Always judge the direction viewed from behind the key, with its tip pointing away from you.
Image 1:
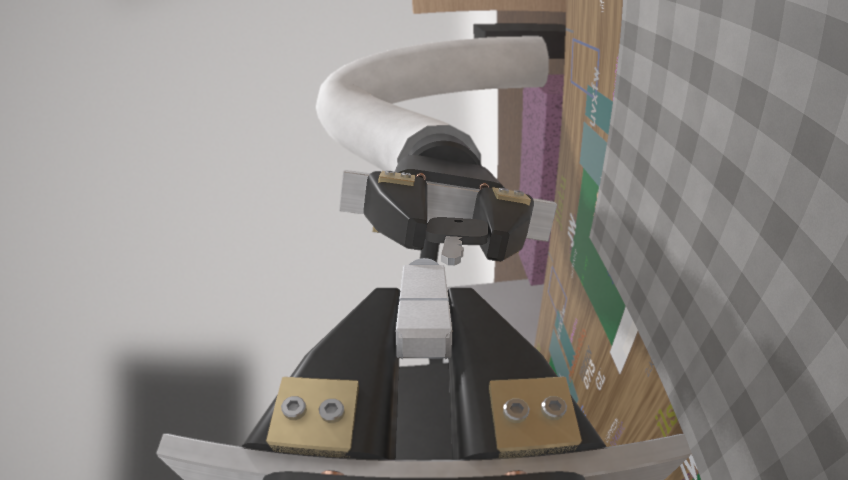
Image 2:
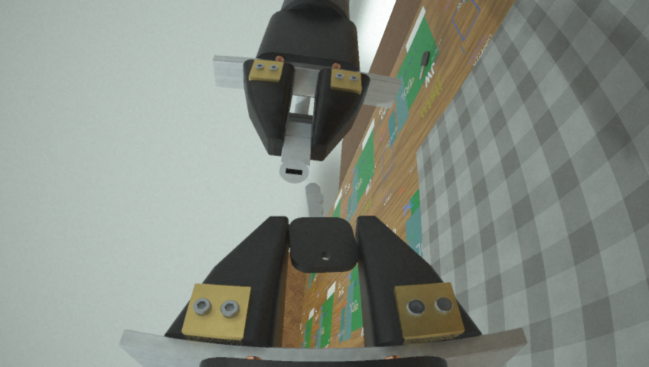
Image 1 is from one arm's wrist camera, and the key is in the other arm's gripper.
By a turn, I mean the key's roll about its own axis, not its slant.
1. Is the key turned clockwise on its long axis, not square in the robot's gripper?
yes
